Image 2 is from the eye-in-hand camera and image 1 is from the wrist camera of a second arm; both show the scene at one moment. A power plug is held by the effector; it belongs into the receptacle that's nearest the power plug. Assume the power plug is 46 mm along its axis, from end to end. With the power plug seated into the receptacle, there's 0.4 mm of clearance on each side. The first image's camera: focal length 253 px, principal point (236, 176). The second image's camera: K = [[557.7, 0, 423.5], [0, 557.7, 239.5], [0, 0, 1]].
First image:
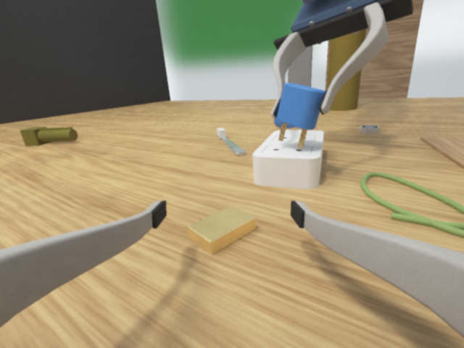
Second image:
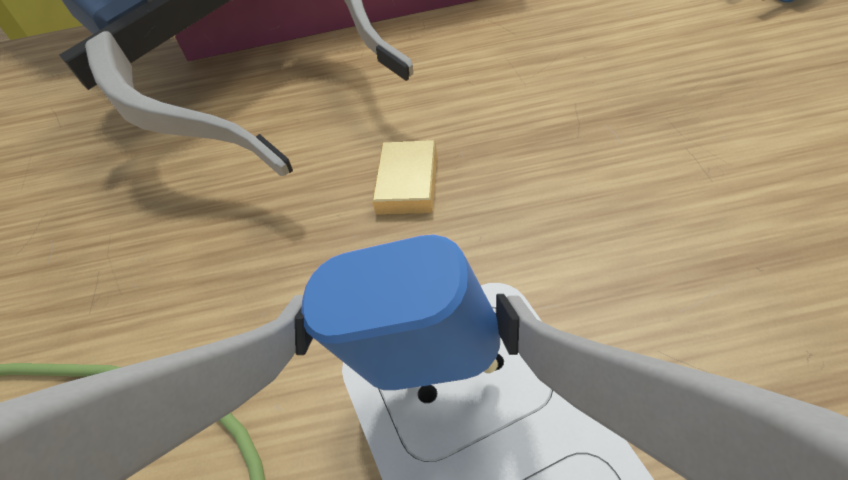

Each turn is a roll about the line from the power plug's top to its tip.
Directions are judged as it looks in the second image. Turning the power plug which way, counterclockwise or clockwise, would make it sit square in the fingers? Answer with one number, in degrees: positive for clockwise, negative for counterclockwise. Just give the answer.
2
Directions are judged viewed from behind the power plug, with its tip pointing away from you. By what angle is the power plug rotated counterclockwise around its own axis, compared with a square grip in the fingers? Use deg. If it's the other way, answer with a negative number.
2
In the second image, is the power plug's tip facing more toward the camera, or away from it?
away
